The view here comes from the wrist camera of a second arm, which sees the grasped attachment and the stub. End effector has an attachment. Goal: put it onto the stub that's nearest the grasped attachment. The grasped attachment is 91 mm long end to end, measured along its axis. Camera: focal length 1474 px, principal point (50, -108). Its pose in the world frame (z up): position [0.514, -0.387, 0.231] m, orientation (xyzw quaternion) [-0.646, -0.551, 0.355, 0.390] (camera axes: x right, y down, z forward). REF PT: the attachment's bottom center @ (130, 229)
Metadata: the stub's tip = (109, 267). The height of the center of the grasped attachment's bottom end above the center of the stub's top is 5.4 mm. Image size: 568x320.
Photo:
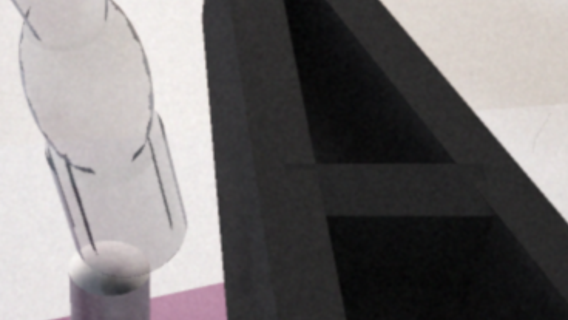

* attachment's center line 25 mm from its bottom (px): (102, 132)
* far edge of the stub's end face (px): (109, 241)
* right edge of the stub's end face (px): (150, 267)
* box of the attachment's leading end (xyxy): [74, 184, 187, 278]
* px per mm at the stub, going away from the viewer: 4.0
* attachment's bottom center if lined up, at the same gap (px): (109, 242)
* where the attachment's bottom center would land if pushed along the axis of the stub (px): (130, 255)
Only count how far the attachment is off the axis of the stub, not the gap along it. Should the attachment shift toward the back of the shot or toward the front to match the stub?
Toward the front
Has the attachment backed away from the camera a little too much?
Yes
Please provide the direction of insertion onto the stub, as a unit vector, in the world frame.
[0.00, 0.00, -1.00]
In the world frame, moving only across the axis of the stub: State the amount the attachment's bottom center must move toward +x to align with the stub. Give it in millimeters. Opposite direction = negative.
3
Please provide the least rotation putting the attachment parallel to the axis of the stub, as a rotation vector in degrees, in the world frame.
[-12, -11, 0]
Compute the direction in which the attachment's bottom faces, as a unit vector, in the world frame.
[-0.19, 0.21, -0.96]
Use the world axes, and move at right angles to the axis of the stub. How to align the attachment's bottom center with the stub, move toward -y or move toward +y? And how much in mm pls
-y, 4 mm
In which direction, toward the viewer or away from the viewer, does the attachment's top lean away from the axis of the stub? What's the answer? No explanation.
toward
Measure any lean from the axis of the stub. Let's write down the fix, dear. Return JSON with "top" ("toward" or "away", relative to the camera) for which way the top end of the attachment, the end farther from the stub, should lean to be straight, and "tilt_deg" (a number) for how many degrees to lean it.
{"top": "away", "tilt_deg": 13.0}
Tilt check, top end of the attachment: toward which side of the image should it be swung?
Right
